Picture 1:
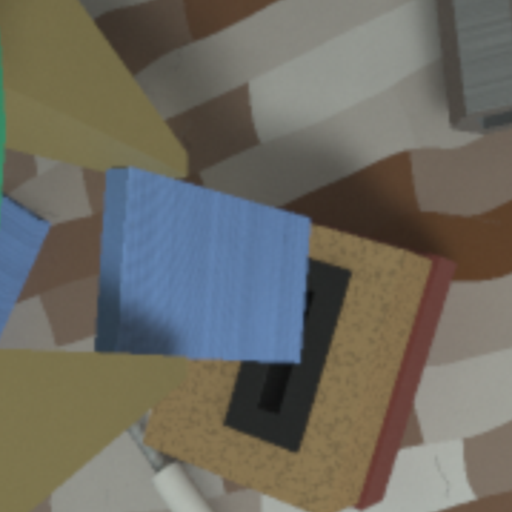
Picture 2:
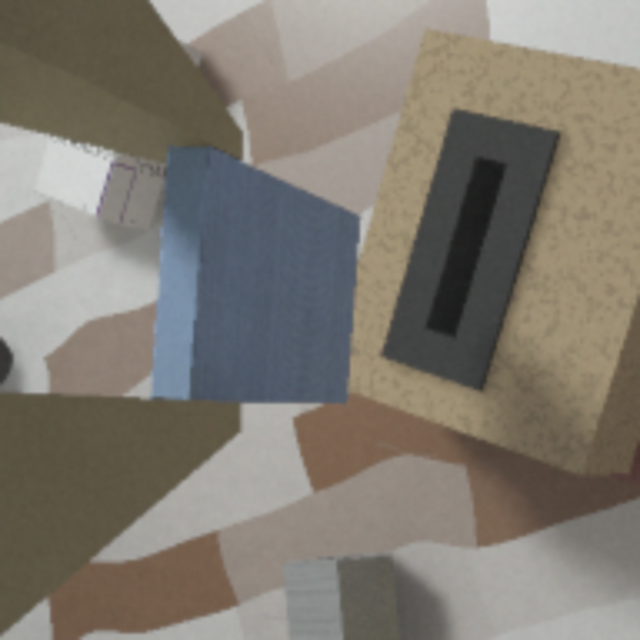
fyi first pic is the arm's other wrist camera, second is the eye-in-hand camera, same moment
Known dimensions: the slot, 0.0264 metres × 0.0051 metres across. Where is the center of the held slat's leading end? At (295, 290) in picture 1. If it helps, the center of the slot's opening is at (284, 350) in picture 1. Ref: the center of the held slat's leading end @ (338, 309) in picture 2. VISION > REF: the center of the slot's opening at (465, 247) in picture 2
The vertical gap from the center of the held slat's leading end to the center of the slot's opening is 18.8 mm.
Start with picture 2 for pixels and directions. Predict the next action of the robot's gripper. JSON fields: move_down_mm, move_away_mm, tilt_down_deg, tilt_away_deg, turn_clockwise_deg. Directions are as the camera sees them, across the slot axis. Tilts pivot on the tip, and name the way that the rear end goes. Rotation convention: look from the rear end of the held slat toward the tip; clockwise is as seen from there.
{"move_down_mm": -13.1, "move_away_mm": -7.0, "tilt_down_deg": 1, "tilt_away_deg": 11, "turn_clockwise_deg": 13}
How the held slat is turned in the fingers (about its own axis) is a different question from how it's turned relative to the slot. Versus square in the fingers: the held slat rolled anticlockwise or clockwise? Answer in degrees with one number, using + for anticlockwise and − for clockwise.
-4.7
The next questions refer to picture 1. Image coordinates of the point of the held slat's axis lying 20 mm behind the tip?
(227, 279)
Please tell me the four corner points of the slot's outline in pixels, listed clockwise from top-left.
(291, 285), (313, 291), (277, 414), (256, 406)
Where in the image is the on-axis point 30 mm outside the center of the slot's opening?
(216, 349)
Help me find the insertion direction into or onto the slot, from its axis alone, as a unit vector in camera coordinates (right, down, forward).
[0.38, -0.01, 0.93]
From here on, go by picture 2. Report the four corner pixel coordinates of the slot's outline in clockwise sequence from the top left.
(476, 157), (506, 164), (454, 337), (426, 328)
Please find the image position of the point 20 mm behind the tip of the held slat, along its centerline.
(280, 296)
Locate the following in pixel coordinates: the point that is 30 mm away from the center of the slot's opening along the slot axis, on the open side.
(362, 212)
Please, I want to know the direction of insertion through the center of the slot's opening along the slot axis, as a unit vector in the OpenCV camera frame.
[0.48, 0.02, 0.88]
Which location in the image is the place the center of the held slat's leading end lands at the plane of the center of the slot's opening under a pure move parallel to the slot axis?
(403, 322)
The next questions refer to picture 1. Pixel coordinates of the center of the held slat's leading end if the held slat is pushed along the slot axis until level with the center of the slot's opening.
(331, 296)
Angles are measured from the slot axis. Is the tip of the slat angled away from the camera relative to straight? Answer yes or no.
no
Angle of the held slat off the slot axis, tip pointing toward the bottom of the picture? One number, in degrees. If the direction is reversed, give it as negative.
0.6
